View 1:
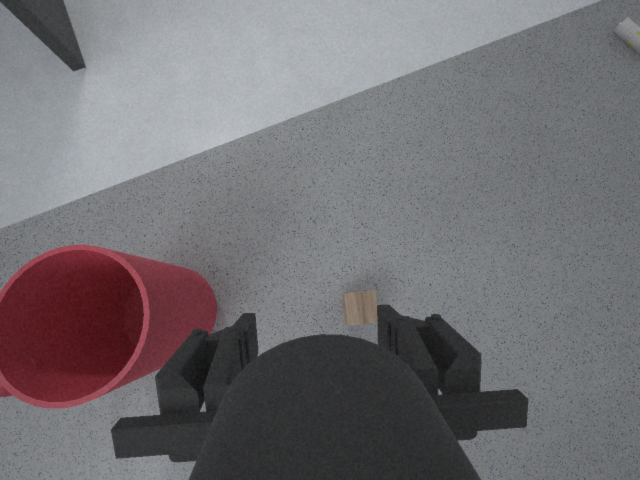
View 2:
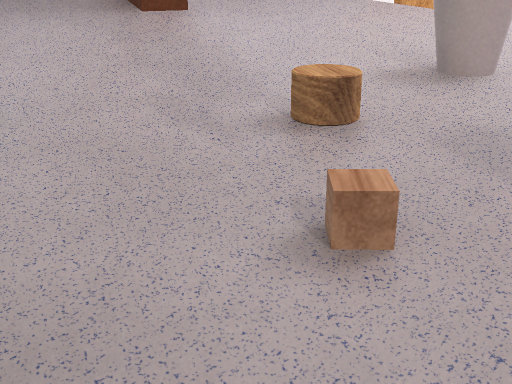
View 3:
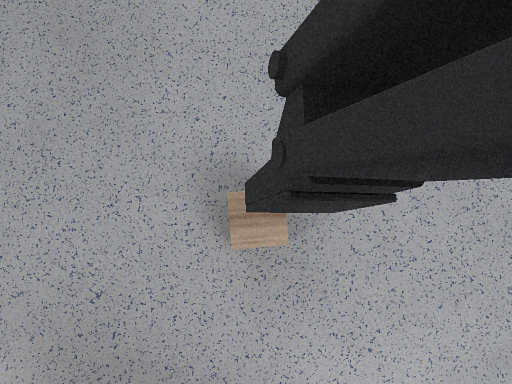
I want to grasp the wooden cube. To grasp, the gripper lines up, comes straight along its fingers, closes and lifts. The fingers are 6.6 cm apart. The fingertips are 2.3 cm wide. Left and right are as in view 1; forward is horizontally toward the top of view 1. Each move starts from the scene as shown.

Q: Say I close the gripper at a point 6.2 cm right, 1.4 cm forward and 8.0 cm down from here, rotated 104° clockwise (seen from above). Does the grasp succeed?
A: No.

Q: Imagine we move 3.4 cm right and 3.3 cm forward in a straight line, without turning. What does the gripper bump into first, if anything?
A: Nothing

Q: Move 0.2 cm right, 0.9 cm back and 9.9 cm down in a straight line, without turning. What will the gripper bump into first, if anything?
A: The wooden cube

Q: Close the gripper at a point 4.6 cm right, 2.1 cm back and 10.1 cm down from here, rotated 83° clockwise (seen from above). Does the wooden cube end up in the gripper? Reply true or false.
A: false

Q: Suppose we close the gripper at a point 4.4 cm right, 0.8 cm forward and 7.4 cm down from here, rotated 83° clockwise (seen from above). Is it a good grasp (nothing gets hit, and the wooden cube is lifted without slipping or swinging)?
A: No

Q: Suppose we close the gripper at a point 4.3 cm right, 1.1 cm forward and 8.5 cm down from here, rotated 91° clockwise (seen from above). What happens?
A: It's held firmly, and lifts cleanly.

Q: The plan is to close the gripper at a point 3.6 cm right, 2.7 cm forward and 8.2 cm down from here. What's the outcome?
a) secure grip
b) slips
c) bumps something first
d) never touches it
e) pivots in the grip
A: a

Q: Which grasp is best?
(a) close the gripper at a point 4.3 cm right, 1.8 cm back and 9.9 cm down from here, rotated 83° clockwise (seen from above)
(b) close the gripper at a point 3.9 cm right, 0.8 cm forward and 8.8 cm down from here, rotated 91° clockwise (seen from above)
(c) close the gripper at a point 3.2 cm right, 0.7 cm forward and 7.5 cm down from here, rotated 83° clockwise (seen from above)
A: (b)

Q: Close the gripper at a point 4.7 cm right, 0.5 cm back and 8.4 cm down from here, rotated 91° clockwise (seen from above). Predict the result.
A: It's held firmly, and lifts cleanly.

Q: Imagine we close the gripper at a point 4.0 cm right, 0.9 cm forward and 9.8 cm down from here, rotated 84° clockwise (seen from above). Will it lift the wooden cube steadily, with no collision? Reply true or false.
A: true

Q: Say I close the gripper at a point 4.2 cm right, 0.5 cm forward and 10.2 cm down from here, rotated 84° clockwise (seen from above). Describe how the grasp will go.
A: It's held firmly, and lifts cleanly.
